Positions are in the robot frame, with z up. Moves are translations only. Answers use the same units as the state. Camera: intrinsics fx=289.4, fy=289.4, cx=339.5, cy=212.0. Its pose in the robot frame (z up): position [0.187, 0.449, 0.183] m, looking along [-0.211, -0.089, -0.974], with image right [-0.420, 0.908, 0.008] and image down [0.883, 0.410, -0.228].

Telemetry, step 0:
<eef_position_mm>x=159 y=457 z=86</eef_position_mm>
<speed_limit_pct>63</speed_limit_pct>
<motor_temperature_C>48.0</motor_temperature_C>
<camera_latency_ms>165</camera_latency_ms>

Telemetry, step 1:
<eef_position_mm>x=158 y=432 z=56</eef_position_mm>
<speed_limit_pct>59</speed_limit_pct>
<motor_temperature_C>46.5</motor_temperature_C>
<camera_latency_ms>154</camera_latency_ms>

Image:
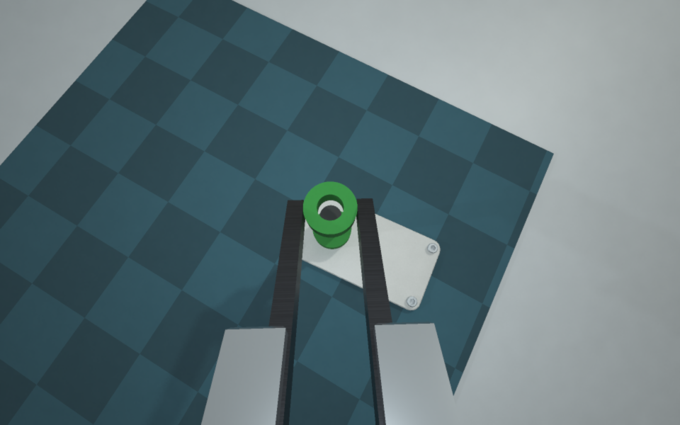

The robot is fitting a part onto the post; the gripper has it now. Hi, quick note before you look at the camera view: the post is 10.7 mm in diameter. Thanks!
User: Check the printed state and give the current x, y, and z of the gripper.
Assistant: x=158 y=432 z=56
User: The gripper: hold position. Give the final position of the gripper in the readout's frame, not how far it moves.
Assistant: x=158 y=432 z=56
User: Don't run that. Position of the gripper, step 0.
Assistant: x=159 y=457 z=86
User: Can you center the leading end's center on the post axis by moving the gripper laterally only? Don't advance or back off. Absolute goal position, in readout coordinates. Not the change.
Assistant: x=158 y=432 z=56
